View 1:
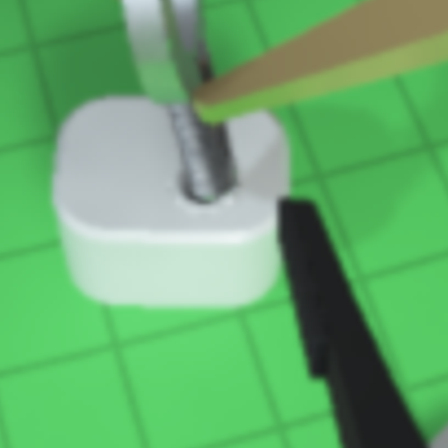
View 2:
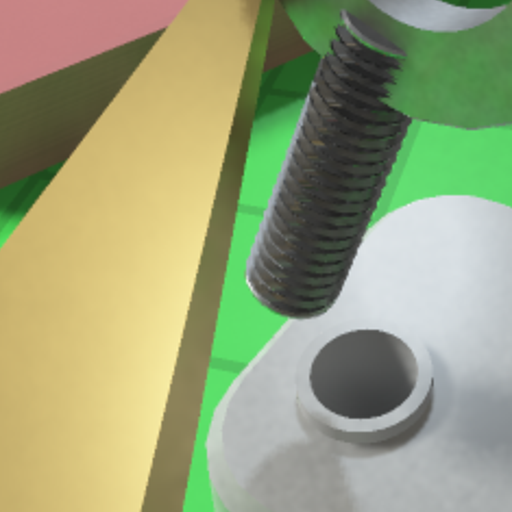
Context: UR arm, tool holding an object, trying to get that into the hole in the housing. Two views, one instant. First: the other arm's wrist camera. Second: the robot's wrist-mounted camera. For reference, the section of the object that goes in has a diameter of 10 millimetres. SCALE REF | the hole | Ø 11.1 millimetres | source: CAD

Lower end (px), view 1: [214, 183]
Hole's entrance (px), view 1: [204, 180]
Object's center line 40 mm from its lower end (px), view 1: [173, 21]
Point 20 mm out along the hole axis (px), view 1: [204, 129]
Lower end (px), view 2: [291, 282]
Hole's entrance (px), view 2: [364, 372]
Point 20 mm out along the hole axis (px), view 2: [354, 226]
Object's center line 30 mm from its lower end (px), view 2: [382, 48]
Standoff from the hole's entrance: 10.9 mm
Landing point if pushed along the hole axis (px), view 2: [299, 359]
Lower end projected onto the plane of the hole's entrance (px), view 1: [213, 209]
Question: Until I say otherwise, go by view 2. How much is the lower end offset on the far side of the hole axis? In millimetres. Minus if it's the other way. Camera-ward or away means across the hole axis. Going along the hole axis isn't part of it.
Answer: 2.7
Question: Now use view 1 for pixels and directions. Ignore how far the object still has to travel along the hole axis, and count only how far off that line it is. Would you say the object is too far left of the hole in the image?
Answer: No
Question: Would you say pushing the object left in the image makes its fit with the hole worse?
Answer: No
